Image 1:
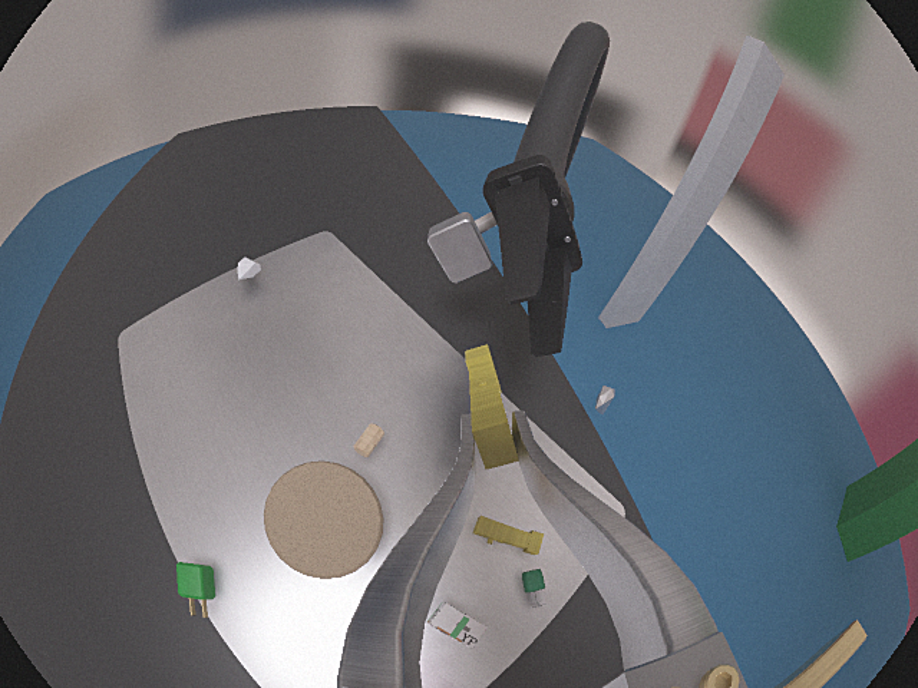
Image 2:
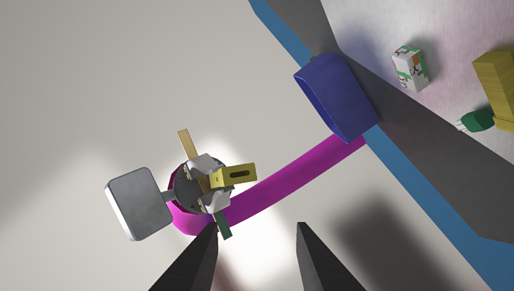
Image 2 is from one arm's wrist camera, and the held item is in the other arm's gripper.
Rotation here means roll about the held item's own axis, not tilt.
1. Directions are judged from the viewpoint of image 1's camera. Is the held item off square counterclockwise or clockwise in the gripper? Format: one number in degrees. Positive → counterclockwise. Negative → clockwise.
14

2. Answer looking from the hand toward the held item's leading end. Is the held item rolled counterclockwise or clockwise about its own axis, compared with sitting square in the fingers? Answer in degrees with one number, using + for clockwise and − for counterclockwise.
-14

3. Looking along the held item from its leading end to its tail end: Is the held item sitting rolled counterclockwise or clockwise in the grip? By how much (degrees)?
Clockwise, 14 degrees

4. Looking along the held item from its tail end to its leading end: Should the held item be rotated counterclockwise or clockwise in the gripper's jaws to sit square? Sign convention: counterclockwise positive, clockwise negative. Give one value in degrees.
-14
